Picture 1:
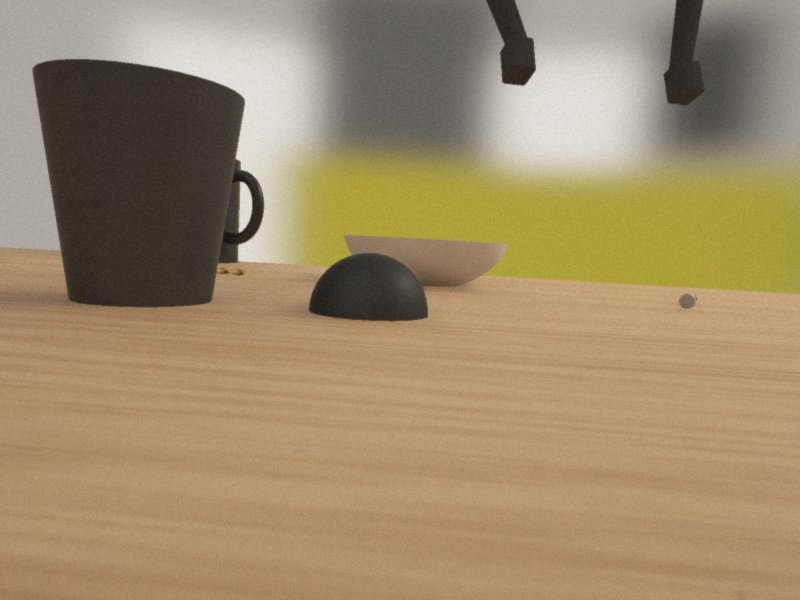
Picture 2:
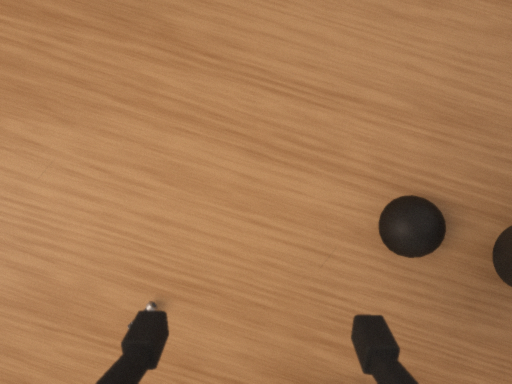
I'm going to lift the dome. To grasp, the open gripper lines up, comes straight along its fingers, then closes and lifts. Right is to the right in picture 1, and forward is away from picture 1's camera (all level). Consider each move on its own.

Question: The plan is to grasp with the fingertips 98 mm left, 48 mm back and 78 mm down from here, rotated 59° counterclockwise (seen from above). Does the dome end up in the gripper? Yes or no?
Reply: No

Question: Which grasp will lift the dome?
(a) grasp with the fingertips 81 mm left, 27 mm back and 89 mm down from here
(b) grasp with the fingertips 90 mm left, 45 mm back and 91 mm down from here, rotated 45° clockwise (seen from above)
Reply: (b)

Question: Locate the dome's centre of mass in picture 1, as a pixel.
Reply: (370, 290)

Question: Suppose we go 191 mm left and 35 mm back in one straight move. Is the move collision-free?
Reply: Yes.

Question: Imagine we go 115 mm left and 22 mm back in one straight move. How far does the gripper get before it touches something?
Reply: All the way
